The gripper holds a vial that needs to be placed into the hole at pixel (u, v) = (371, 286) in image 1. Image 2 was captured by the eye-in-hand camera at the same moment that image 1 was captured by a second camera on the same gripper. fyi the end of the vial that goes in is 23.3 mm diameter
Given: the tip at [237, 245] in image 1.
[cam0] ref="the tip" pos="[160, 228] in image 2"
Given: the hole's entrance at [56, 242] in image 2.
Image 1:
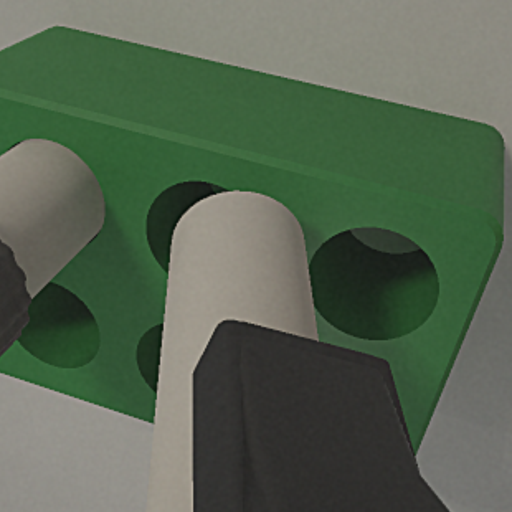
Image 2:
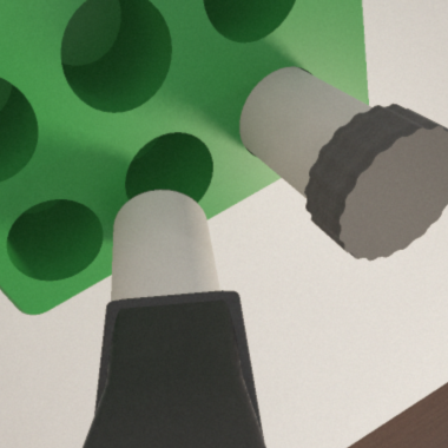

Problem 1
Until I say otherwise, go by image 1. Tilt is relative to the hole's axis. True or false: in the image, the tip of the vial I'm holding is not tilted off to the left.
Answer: False
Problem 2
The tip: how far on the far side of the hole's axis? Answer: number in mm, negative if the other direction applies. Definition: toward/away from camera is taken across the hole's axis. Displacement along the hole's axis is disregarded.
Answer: -1.7
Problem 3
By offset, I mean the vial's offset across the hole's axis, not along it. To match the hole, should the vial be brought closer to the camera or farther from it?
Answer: Farther
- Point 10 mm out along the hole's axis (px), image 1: [362, 315]
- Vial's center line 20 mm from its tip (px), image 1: [239, 320]
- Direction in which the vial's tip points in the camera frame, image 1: [0.01, -0.65, 0.76]
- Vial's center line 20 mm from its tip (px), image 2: [164, 282]
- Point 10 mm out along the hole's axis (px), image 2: [66, 265]
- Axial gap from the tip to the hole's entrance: 8.3 mm
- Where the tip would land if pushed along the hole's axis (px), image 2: [149, 211]
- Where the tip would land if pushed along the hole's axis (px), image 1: [250, 224]
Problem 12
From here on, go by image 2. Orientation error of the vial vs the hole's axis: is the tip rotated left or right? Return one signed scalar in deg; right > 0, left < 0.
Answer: 18
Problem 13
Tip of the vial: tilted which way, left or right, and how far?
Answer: 18° to the right
